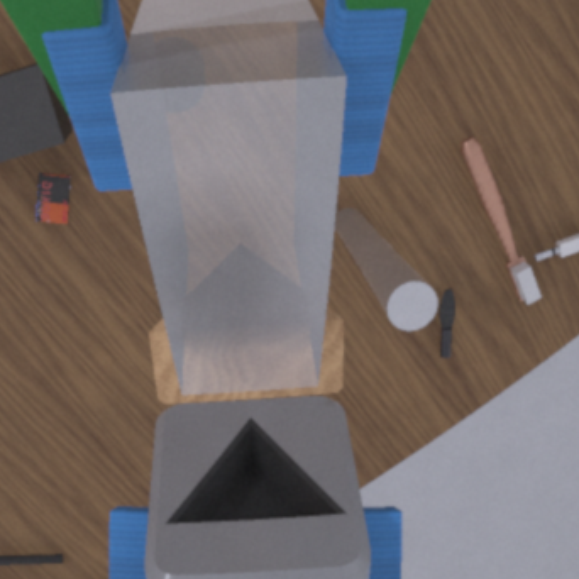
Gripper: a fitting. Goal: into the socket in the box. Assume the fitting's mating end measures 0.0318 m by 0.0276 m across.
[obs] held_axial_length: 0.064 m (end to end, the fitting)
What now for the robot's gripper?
It's lined up and straight, so slide it straight in.
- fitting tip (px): x=248, y=368
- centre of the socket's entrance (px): x=254, y=482
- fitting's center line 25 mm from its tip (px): x=241, y=249
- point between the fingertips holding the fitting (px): x=233, y=158
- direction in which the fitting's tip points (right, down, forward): [0.09, 0.88, 0.46]
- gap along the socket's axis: 0.030 m
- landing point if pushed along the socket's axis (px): x=254, y=482
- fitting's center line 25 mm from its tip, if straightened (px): x=242, y=249
